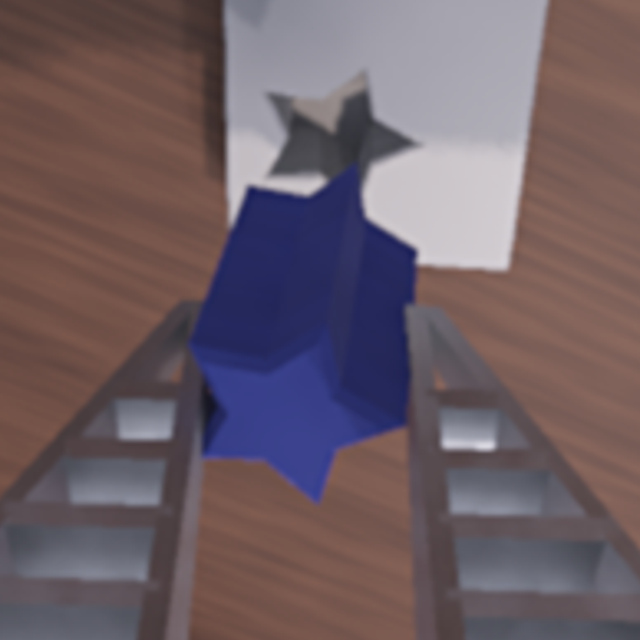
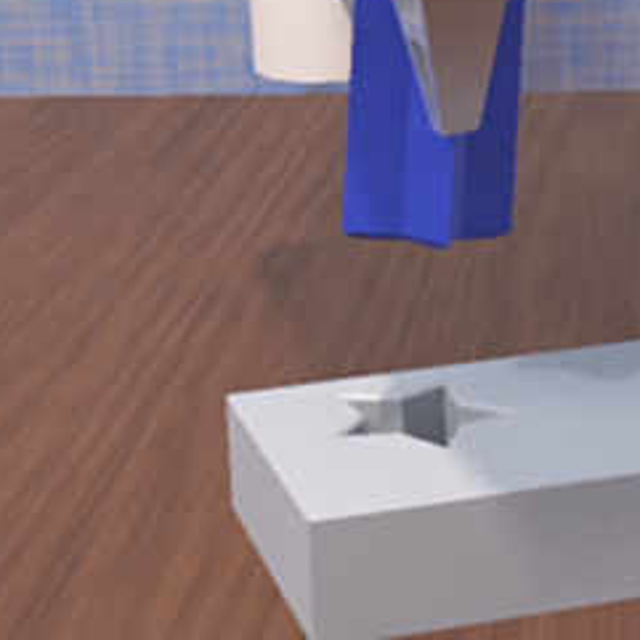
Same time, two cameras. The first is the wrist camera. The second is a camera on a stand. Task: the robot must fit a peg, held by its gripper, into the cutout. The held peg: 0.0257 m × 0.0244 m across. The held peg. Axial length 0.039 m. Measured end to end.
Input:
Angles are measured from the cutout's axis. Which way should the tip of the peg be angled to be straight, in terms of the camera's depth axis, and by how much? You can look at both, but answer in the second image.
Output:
Away from the camera, 5.0°
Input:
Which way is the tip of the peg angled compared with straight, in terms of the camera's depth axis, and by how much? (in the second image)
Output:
Toward the camera, 5.0°
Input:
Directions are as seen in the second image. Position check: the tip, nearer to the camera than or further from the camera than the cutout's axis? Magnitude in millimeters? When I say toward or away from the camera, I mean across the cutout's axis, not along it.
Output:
further, 0.4 mm
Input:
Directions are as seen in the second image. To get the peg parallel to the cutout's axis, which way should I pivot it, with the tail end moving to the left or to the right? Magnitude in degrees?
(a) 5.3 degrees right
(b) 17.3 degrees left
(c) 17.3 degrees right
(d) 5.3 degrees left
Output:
d
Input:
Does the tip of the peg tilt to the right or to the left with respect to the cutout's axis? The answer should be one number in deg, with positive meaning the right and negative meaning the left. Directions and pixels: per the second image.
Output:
-5.3
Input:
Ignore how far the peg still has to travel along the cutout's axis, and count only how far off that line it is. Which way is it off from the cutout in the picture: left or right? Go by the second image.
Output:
Right
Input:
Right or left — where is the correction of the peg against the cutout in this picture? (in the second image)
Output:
Left
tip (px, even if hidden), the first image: [323, 235]
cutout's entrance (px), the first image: [334, 140]
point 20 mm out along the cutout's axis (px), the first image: [326, 213]
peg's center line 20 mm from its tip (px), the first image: [306, 317]
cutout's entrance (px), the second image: [416, 412]
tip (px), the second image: [418, 233]
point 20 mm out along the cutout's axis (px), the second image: [411, 282]
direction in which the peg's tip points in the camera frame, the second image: [-0.05, 1.00, 0.09]
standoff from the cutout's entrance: 27.2 mm
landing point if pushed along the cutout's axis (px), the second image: [425, 411]
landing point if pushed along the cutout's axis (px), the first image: [334, 133]
